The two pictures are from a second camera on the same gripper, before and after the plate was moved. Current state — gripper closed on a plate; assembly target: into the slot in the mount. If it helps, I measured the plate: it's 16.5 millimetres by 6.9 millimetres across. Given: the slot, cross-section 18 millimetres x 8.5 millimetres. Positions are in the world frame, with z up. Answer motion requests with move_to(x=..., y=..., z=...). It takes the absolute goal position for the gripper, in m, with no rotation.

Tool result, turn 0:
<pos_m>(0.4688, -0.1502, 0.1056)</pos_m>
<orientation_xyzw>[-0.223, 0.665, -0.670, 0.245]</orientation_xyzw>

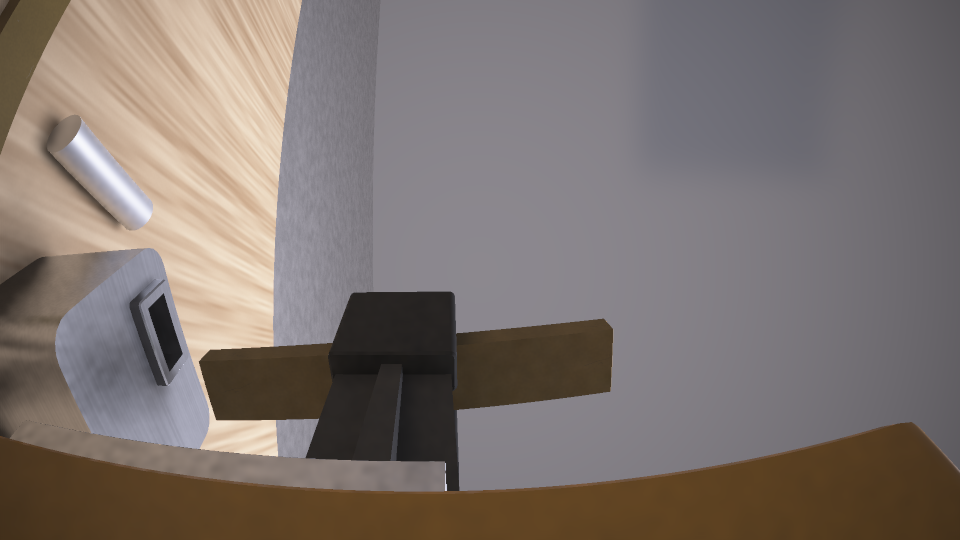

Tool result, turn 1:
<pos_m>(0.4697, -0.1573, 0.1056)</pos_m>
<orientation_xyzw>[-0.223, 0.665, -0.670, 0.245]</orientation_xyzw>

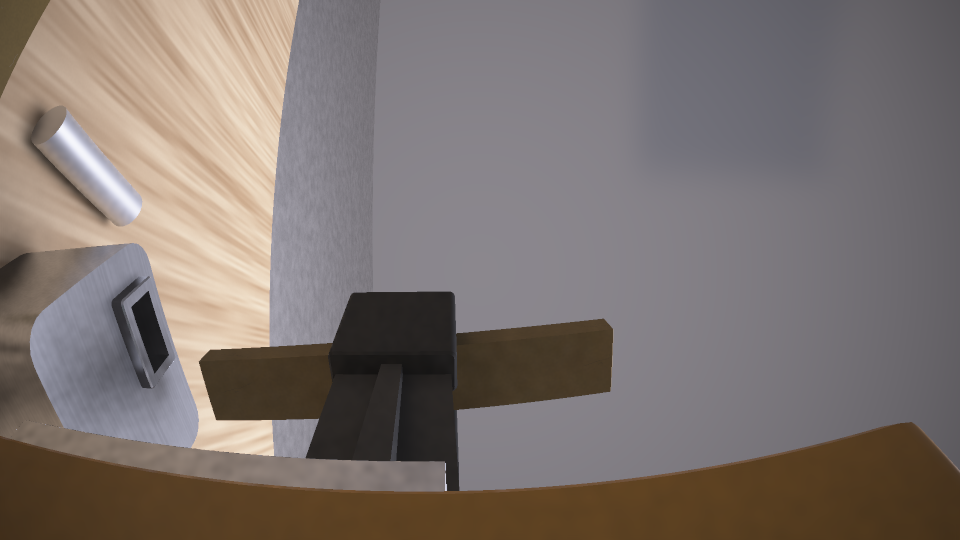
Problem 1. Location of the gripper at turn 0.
(0.4688, -0.1502, 0.1056)
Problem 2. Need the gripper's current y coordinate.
-0.1573 m
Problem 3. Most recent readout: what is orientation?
[-0.223, 0.665, -0.670, 0.245]
